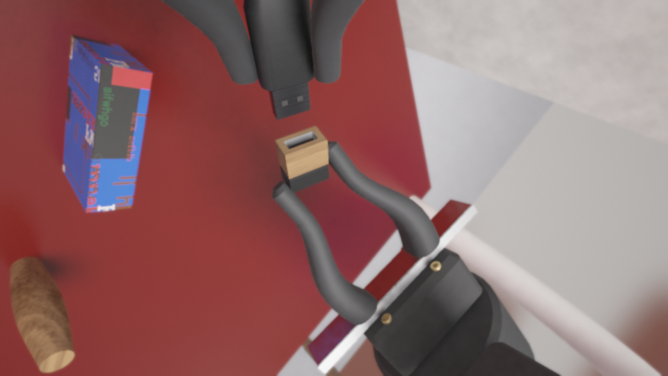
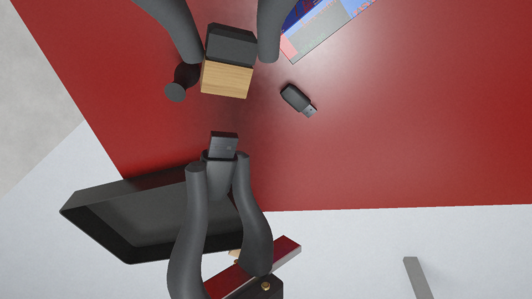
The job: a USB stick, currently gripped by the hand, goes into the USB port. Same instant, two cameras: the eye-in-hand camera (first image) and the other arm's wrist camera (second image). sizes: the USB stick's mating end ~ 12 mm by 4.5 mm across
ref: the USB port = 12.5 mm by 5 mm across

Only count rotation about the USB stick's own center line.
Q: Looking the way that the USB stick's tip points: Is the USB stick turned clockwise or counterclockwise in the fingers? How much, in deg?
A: counterclockwise, 25°
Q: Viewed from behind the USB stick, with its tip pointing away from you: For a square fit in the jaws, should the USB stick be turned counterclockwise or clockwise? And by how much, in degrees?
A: clockwise, 25°
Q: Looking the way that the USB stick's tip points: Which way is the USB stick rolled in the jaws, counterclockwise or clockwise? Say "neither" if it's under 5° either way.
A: counterclockwise
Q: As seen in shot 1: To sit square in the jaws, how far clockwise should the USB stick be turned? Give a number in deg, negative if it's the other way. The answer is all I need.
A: 25
